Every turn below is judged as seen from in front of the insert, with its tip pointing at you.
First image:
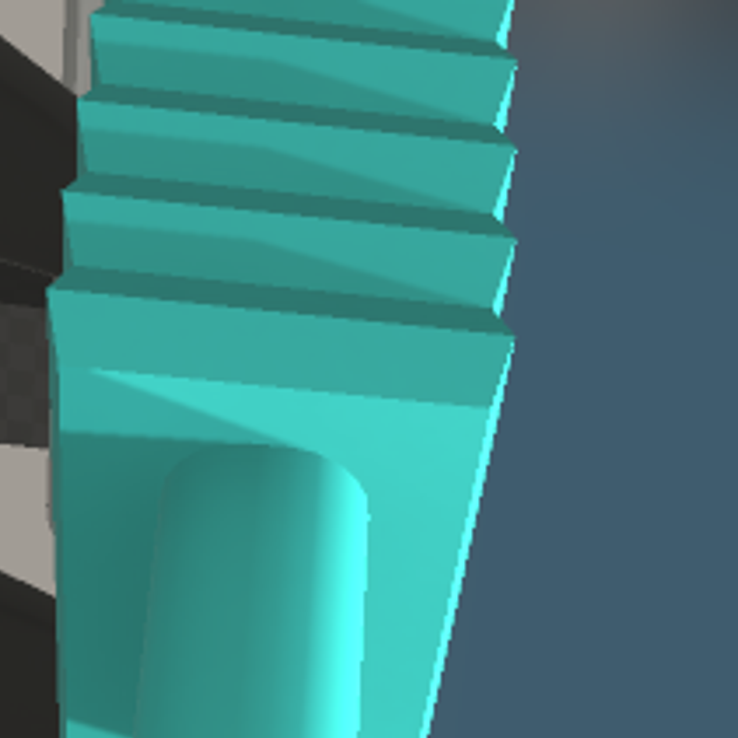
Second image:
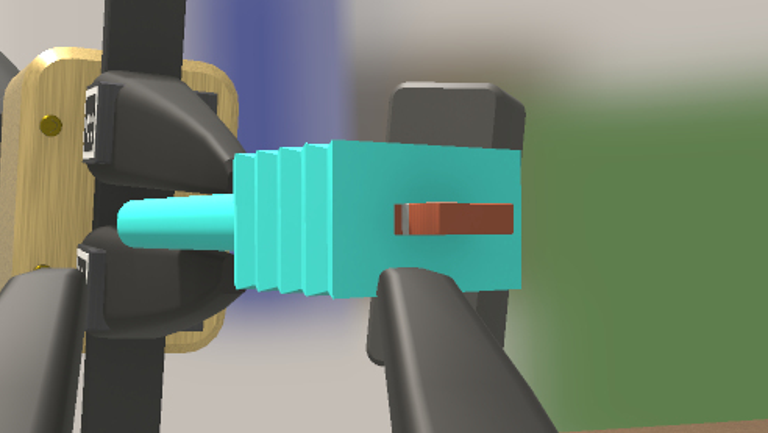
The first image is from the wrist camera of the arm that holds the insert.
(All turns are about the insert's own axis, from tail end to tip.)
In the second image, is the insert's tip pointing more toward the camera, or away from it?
Toward
